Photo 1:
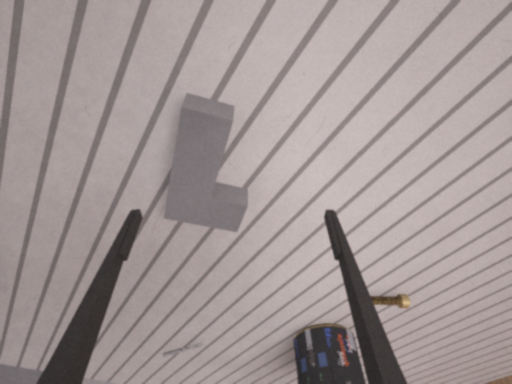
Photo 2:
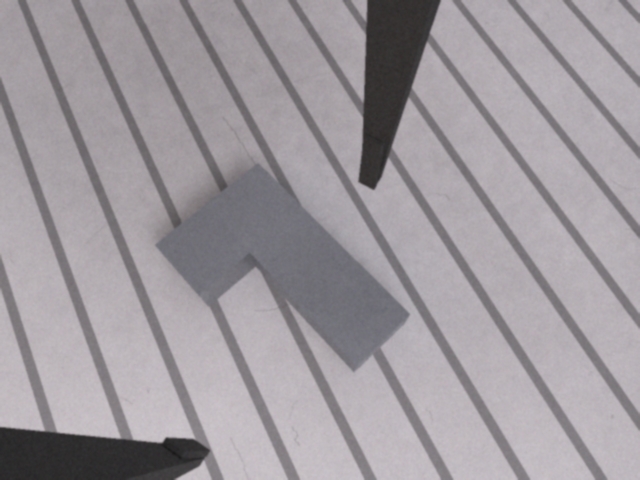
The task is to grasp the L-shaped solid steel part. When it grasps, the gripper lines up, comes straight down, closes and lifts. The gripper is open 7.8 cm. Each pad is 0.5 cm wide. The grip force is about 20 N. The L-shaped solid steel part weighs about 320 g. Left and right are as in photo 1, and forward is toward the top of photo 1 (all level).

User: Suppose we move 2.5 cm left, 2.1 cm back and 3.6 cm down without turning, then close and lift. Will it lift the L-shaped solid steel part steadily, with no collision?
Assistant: No.

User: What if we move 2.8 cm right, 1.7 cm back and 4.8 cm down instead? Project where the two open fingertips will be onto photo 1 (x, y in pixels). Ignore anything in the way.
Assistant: [219, 173] and [353, 174]

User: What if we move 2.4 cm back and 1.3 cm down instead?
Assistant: [159, 227] and [313, 227]

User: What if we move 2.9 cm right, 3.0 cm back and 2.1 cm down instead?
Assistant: [218, 223] and [361, 223]

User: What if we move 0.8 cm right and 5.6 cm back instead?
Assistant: [181, 285] and [323, 284]

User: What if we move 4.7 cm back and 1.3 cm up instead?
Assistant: [158, 298] and [315, 297]

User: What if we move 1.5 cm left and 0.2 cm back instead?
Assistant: [108, 216] and [290, 216]

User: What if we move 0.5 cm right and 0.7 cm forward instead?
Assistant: [150, 201] and [339, 201]

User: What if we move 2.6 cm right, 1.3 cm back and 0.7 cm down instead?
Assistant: [207, 220] and [371, 220]
